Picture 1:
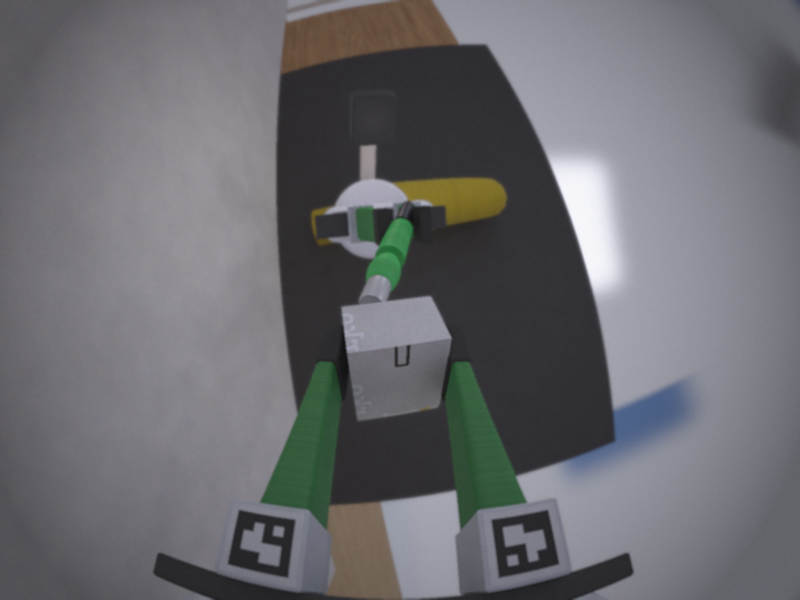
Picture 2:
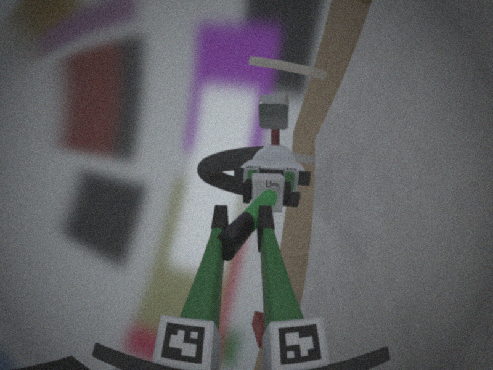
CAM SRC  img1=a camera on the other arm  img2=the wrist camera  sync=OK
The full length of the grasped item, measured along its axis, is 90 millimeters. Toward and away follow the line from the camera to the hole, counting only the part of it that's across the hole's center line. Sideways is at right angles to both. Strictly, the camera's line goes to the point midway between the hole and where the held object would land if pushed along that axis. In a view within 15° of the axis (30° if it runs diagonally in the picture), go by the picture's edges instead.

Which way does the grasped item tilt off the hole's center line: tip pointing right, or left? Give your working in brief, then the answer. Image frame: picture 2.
Tip at (274, 191)
50 mm back along its center line: (255, 213)
If it were straight, that would be at (287, 216)
The difference has a component of 26.9 px left
At about 1.68 px/mm, that's 26.9 / 1.68 = 16.0 mm
Its tail end leans asin(16.0 / 50) = 19° that way, so its tip points right
Final answer: right
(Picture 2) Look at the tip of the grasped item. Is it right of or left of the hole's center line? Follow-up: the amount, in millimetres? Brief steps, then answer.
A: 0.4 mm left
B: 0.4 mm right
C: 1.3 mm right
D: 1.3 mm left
Tip at (274, 191), hole at (274, 187)
Gap along the axis ≈ 8.9 mm
Pushed straight in, it lands at (273, 188)
Its miss has a component of 1.5 px left
Scale that way ≈ 1.14 px/mm
Offset = 1.5 / 1.14 = 1.3 mm
Final answer: D
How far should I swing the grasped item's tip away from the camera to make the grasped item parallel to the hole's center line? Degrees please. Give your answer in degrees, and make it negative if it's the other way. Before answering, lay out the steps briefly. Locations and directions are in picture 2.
Tip at (274, 191)
50 mm back along its center line: (255, 213)
If it were straight, that would be at (287, 216)
The difference has a component of 14.3 px towards the camera
At about 1.52 px/mm, that's 14.3 / 1.52 = 9.4 mm
Its tail end leans asin(9.4 / 50) = 11° that way, so its tip points away from the camera
Final answer: -11
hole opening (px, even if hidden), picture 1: (371, 321)
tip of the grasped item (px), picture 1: (371, 305)
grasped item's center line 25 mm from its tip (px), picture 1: (385, 268)
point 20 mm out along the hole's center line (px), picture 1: (363, 287)
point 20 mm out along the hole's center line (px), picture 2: (278, 195)
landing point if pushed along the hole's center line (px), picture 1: (375, 322)
